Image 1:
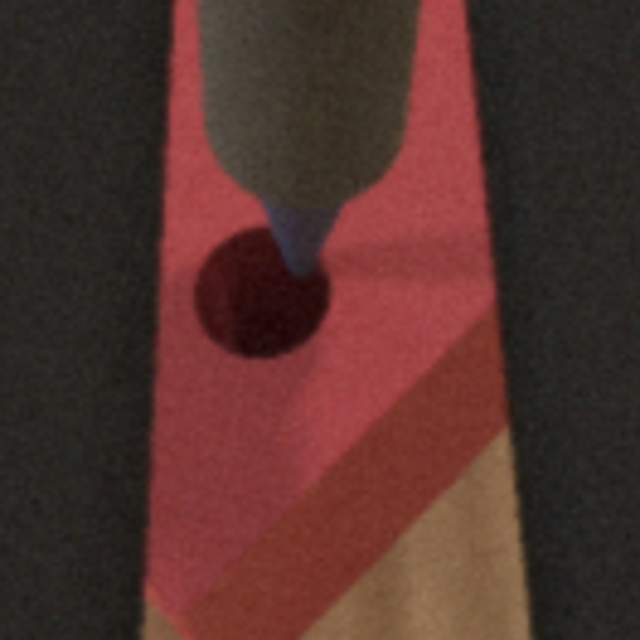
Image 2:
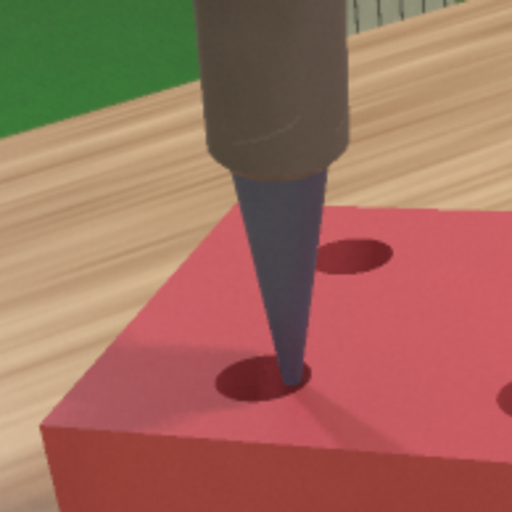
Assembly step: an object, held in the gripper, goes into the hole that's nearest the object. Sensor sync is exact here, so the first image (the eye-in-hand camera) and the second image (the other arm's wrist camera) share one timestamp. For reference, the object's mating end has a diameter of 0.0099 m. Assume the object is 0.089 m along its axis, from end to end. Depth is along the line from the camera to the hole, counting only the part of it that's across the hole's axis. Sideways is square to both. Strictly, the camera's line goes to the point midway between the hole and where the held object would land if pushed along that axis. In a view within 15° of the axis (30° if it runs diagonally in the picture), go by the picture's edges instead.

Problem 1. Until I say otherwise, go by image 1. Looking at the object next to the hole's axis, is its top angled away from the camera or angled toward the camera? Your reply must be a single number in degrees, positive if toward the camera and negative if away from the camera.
+4
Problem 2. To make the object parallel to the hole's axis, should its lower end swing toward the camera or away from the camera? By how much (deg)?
toward, 4 deg
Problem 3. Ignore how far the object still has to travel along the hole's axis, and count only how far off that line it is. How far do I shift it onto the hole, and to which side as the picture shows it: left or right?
3.5 mm to the left
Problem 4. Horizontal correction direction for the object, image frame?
left
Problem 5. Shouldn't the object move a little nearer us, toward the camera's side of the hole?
Yes
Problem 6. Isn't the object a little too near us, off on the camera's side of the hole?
No
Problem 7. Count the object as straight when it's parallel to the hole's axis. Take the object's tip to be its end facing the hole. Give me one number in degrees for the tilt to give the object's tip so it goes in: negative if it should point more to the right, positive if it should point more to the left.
-8°
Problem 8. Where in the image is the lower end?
(300, 262)
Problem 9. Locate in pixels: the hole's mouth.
(262, 291)
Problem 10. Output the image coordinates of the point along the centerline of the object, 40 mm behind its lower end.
(307, 25)
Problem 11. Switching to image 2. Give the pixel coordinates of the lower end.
(292, 380)
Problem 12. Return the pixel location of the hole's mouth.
(263, 378)
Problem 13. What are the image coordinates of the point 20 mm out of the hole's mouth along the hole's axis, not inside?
(237, 196)
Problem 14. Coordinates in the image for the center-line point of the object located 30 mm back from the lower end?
(276, 110)
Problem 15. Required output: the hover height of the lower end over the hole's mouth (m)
0.0003 m
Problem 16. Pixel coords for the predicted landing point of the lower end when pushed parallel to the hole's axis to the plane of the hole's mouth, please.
(292, 382)
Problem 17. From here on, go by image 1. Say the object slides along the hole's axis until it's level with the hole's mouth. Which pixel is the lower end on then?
(301, 264)
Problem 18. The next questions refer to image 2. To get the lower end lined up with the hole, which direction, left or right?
left
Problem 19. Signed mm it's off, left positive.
-3.0 mm
